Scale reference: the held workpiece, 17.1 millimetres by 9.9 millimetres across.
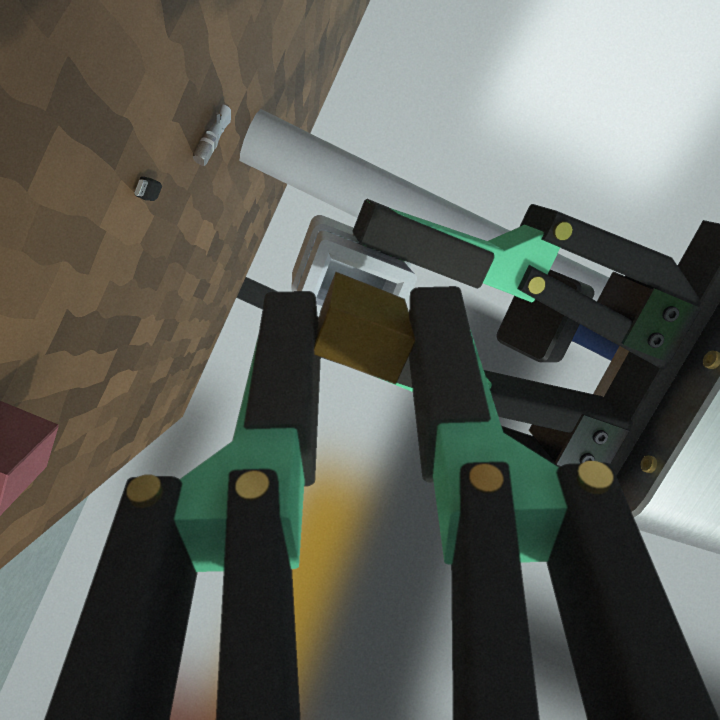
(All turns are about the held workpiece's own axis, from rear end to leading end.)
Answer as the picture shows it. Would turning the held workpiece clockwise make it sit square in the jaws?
No
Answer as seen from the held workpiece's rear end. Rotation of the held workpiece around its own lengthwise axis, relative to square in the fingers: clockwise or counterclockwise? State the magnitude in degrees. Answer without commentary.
Clockwise, 24 degrees
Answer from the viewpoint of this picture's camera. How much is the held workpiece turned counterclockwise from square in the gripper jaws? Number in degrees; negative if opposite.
-24
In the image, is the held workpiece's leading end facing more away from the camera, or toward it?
Away
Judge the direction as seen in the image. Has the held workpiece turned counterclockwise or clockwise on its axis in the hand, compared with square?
Clockwise
